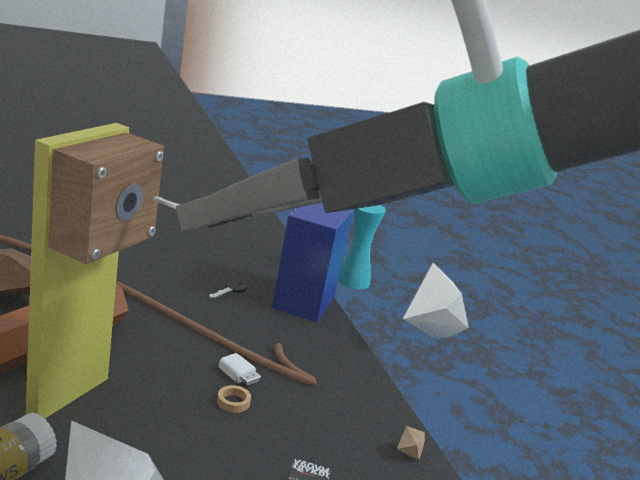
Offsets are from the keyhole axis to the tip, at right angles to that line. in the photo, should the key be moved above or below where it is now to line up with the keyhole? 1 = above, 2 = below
2

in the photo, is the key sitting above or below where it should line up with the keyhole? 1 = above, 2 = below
1

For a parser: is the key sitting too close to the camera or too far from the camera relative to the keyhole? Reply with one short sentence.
It is too far from the camera.

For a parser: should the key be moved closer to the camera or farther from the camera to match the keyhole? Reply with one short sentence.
It should be moved closer to the camera.

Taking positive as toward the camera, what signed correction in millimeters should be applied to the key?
+7.5 mm
